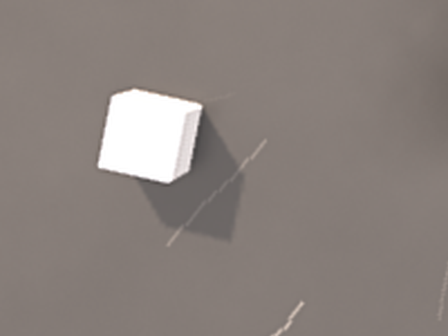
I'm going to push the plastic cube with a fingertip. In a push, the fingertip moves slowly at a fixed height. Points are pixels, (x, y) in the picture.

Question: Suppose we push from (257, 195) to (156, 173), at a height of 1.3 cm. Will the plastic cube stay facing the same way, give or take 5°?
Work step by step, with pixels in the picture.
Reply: In the picture, it goes mostly left.
The center of mass is at (152, 135). Projected to the push's height, it's at (148, 136).
The push's line passes below the center of mass.
Pushing left, below the center of mass, turns it clockwise.
Answer: No
